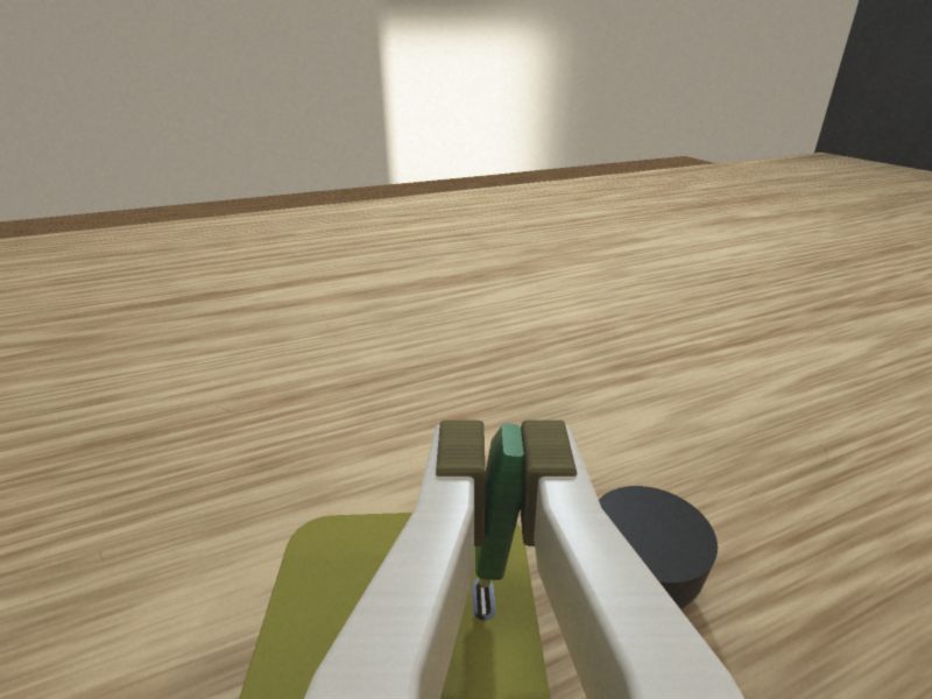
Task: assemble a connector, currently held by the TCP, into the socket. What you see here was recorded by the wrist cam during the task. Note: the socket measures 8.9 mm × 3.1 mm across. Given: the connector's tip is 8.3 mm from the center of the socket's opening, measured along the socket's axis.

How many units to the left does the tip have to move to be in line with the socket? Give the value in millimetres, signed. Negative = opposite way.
0
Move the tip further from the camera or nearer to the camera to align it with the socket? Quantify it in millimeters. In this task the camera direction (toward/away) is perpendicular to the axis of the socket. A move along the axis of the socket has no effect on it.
Nearer, 1 mm
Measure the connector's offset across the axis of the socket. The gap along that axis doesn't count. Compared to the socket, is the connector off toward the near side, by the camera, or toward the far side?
Toward the far side, 1 mm.
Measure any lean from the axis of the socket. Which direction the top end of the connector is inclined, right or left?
It is inclined to the right.
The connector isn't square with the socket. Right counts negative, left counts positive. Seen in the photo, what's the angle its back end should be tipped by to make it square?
7°
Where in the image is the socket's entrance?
[483, 598]
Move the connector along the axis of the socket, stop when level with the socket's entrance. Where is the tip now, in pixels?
[484, 595]
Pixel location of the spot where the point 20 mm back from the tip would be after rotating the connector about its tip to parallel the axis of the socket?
[485, 506]
